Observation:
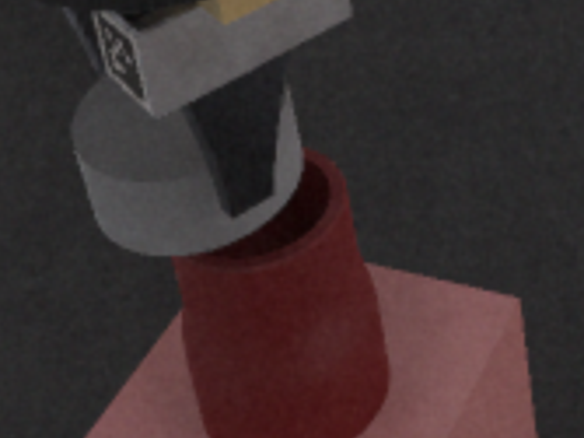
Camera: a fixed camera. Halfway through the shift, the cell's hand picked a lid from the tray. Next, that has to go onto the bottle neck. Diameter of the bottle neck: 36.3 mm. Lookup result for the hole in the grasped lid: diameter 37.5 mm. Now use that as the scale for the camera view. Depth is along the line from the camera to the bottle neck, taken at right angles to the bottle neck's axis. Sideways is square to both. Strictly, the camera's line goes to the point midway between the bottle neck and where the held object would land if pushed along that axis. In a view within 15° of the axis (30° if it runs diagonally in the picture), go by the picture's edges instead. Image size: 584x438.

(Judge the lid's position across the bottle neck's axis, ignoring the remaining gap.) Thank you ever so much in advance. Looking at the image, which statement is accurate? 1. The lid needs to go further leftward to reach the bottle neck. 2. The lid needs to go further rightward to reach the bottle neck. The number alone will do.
2

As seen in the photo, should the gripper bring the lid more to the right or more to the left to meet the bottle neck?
It should bring it more to the right.

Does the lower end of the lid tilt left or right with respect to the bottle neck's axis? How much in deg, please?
Right, 1 degree

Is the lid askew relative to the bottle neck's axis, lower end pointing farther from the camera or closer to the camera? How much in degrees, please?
Farther, 1 degree

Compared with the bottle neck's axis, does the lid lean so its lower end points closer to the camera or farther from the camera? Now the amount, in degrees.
Farther, 1 degree
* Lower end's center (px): [199, 179]
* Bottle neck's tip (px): [256, 203]
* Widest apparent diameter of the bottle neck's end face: 179 px
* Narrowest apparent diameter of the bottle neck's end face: 115 px
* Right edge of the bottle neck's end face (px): [341, 178]
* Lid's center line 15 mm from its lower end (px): [184, 120]
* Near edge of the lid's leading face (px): [214, 250]
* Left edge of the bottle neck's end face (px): [168, 229]
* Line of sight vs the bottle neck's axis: 49 degrees
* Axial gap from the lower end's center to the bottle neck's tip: 12.6 mm
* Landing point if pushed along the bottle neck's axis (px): [211, 227]
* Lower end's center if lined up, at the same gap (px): [245, 155]
